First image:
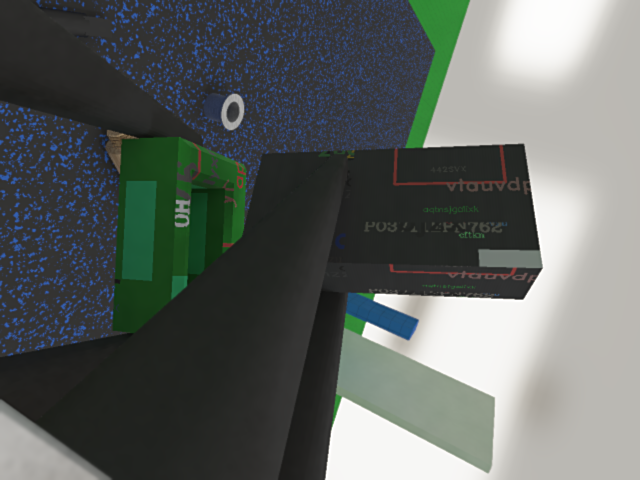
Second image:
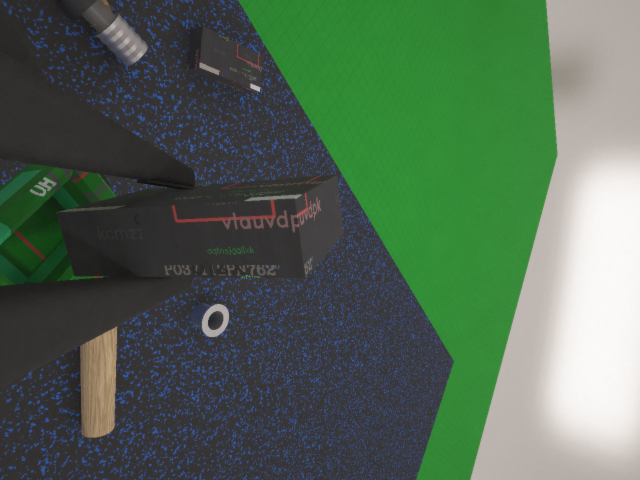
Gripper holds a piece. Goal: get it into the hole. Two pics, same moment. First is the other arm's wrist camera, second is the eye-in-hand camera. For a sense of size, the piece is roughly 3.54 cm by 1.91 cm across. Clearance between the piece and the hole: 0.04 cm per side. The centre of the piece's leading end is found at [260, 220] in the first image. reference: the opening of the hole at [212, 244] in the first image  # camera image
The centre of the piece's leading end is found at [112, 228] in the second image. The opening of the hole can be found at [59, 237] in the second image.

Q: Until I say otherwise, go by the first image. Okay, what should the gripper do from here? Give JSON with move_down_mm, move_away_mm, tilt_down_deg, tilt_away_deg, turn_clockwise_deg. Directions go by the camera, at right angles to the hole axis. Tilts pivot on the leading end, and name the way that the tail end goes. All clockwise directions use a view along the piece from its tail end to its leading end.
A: {"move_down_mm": 7.6, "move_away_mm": -4.2, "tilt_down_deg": 1, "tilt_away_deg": -2, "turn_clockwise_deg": -28}
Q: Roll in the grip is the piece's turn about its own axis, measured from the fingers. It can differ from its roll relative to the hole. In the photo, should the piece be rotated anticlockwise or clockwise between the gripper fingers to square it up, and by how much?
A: It should be rotated 17° clockwise between the fingers.
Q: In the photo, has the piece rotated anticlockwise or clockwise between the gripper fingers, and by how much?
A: It has rotated 17° anticlockwise between the fingers.
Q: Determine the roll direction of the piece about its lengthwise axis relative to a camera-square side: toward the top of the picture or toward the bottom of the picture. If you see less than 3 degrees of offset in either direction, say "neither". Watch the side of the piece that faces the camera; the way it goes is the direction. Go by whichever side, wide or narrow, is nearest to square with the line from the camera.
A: up
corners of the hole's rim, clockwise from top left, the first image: [196, 178], [230, 188], [225, 301], [190, 311]
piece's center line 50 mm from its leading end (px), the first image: [435, 221]
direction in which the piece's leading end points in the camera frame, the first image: [-0.97, -0.01, 0.23]
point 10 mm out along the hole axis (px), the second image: [81, 236]
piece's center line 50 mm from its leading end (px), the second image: [250, 222]
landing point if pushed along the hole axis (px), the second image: [82, 230]
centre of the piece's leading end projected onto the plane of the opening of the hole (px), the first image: [220, 219]
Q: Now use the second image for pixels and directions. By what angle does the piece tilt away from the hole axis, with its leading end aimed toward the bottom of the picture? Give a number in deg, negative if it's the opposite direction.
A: -1
